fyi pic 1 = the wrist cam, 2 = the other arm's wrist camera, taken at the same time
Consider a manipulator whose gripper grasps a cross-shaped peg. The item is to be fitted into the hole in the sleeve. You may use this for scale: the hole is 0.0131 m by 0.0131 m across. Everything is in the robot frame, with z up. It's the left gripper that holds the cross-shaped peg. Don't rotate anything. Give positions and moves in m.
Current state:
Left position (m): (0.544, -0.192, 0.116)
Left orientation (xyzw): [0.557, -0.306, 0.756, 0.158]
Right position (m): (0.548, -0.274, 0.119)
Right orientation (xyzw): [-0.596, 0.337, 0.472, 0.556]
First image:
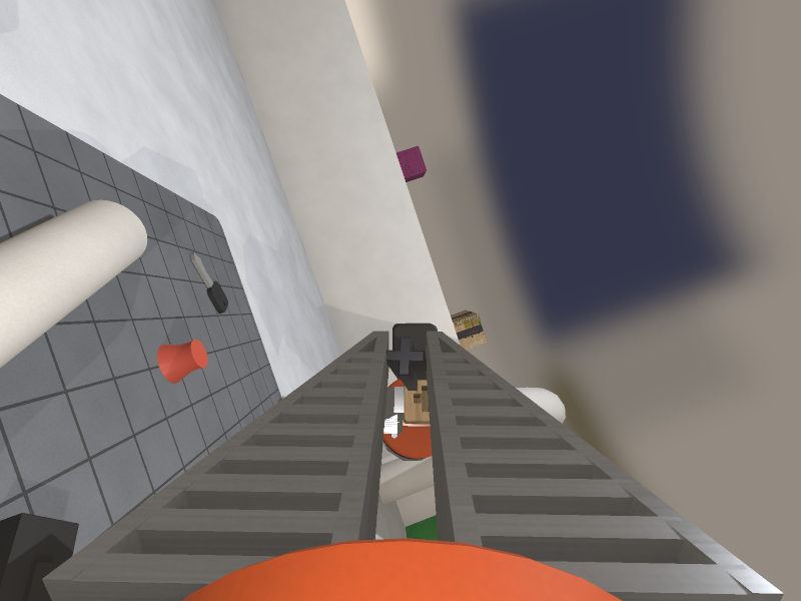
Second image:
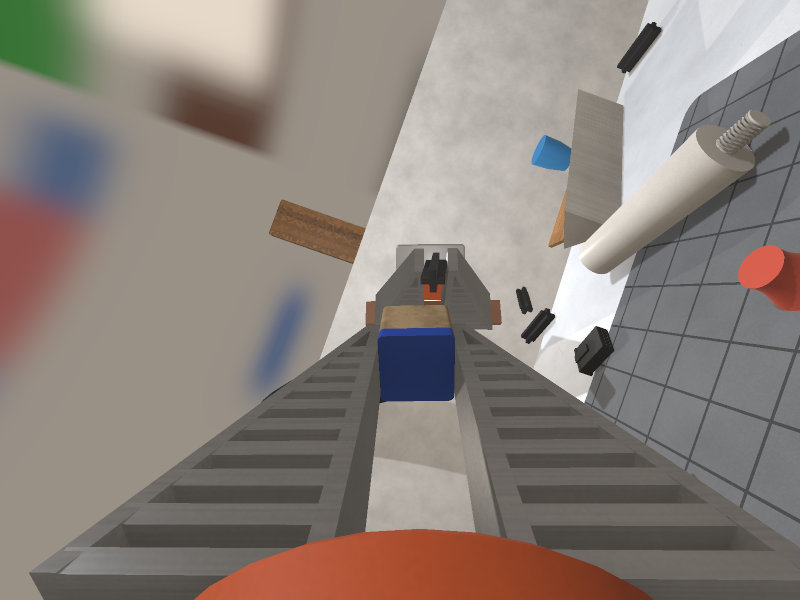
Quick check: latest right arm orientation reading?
[-0.596, 0.337, 0.472, 0.556]
